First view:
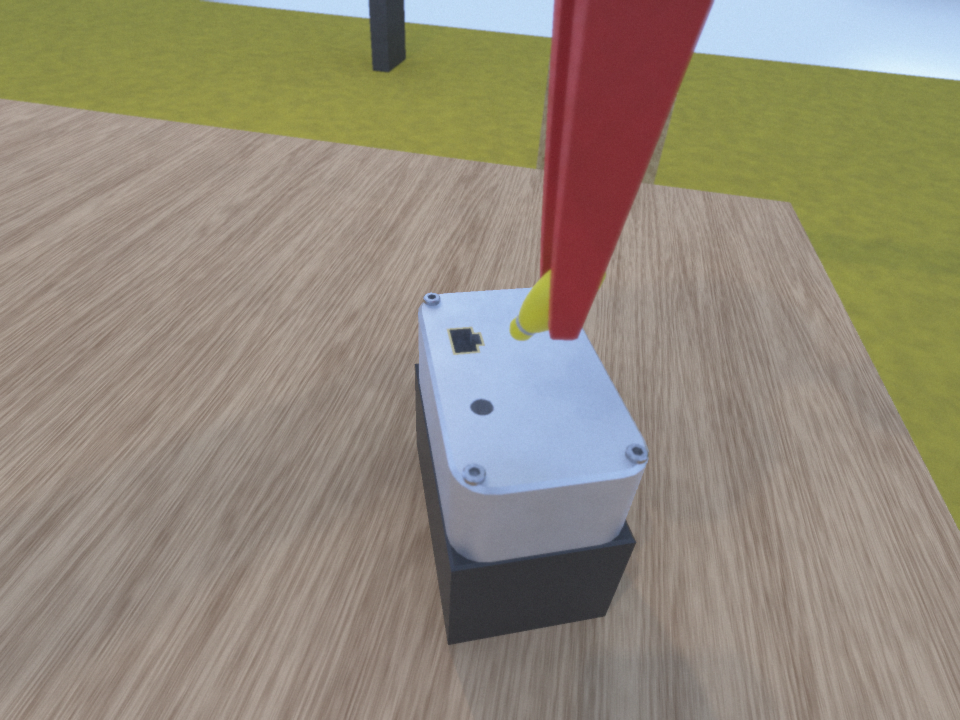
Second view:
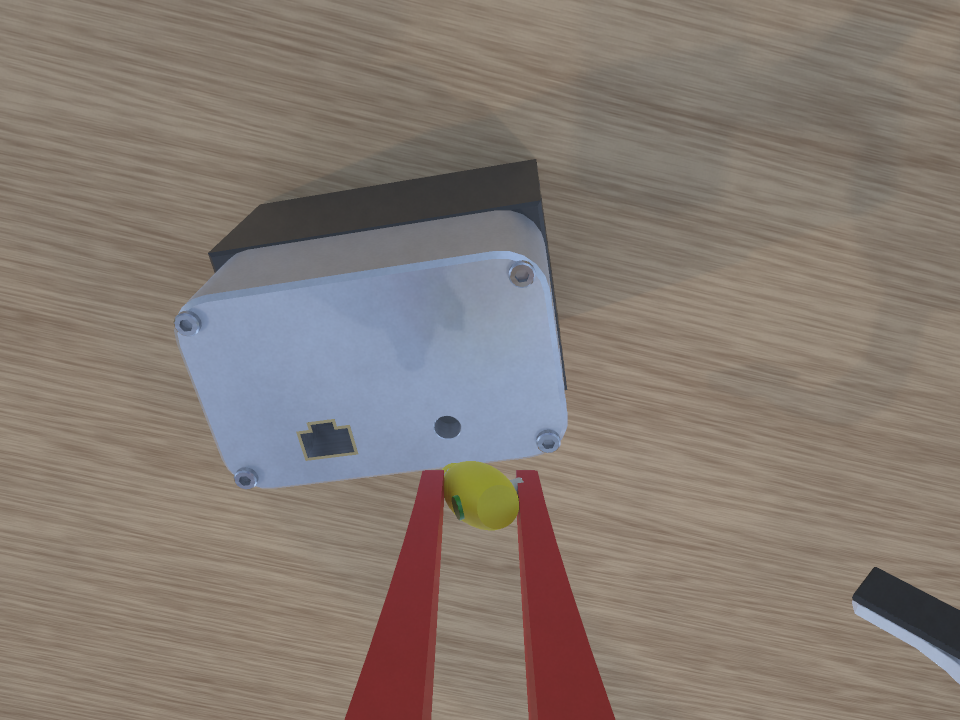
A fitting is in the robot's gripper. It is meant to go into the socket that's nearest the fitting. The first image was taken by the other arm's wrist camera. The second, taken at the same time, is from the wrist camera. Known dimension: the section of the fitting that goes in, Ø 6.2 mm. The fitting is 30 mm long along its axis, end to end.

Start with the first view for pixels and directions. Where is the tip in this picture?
(517, 332)
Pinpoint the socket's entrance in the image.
(482, 406)
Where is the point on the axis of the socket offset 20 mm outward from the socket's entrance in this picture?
(486, 352)
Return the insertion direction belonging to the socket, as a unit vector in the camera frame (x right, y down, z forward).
[-0.06, 0.76, 0.65]
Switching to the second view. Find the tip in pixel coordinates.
(451, 476)
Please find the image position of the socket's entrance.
(447, 427)
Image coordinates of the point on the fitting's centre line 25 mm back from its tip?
(489, 501)
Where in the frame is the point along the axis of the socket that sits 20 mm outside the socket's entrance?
(440, 476)
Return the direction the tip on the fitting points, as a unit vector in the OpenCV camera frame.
[-0.30, -0.03, 0.95]
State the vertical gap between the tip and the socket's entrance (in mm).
29 mm
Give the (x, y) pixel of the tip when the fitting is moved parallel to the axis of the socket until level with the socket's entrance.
(460, 403)
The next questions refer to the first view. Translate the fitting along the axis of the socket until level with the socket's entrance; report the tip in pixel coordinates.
(506, 415)
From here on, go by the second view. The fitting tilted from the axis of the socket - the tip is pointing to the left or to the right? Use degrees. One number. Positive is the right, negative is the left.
-16
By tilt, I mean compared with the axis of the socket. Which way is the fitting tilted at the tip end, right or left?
Left
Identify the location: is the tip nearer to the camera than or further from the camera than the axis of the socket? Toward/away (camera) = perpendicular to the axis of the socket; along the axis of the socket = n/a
Nearer
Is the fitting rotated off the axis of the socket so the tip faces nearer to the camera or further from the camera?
Further
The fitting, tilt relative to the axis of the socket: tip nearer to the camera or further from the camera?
Further
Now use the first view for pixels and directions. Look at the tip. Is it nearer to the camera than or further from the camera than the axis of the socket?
Nearer
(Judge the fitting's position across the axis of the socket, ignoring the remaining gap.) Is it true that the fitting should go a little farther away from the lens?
Yes
